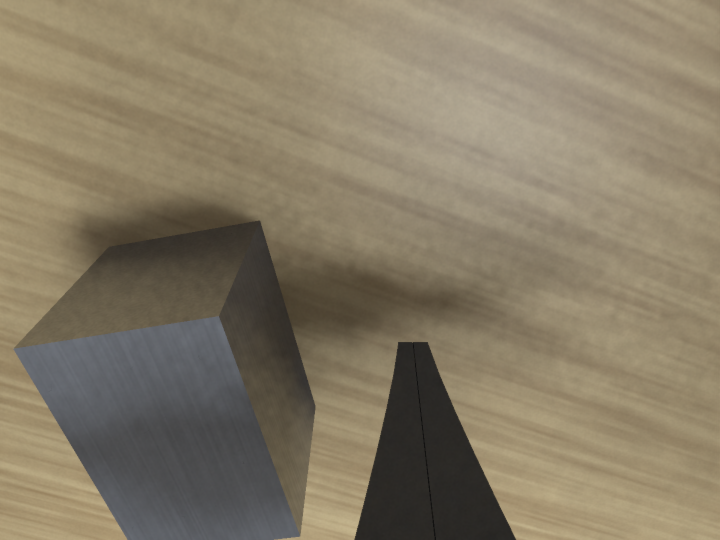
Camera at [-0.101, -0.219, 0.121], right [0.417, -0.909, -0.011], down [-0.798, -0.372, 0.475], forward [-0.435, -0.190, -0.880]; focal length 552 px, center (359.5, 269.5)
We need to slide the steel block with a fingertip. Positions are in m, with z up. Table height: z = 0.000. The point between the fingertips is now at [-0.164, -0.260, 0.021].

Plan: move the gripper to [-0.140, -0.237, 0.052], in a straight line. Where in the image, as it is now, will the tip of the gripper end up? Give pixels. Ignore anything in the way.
[361, 306]

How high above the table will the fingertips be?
0.052 m

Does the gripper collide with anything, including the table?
No
